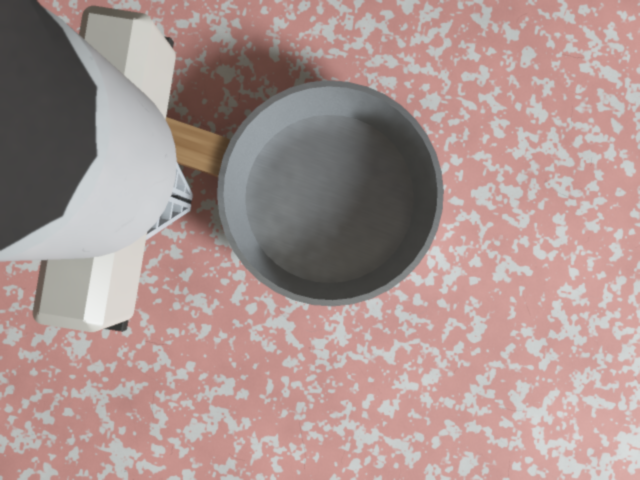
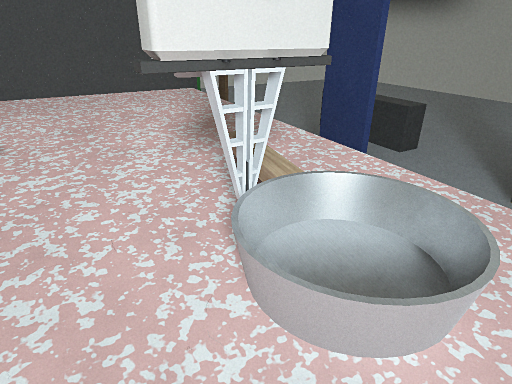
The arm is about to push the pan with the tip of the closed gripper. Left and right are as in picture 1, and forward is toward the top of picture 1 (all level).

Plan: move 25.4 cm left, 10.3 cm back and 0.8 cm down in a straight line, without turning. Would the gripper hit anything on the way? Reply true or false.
false
